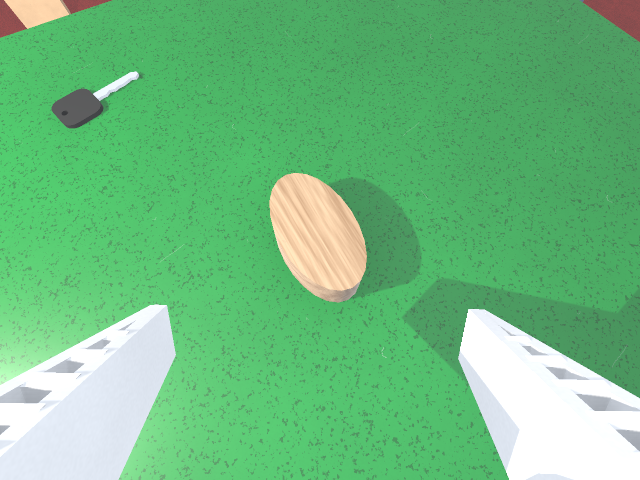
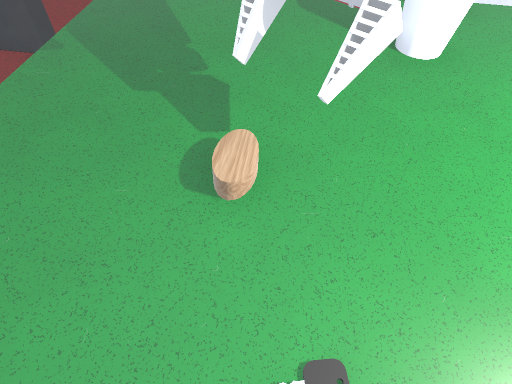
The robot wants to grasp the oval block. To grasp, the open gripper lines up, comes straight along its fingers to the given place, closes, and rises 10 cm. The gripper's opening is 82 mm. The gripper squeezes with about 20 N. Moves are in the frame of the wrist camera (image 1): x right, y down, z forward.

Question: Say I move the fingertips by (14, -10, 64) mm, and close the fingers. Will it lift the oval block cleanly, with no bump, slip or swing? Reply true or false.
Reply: false

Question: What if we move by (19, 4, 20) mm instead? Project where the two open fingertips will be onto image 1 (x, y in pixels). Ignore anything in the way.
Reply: (253, 325) and (494, 329)

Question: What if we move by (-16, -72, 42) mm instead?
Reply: (177, 125) and (379, 128)

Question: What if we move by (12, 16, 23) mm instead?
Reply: (234, 357) and (468, 360)

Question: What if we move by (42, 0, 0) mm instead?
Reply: (319, 330) and (610, 334)

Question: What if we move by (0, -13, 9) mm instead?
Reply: (184, 281) and (450, 284)

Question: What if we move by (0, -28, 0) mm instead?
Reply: (171, 230) and (463, 235)

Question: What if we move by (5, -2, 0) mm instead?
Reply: (190, 322) and (482, 326)
